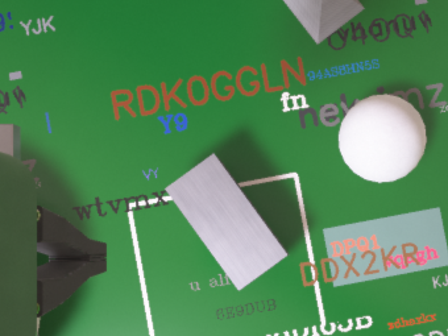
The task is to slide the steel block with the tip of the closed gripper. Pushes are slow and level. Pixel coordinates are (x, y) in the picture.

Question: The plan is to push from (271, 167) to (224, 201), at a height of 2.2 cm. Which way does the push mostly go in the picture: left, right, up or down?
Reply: left

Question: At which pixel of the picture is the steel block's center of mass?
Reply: (229, 222)

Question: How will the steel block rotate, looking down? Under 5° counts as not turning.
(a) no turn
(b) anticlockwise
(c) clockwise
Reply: b
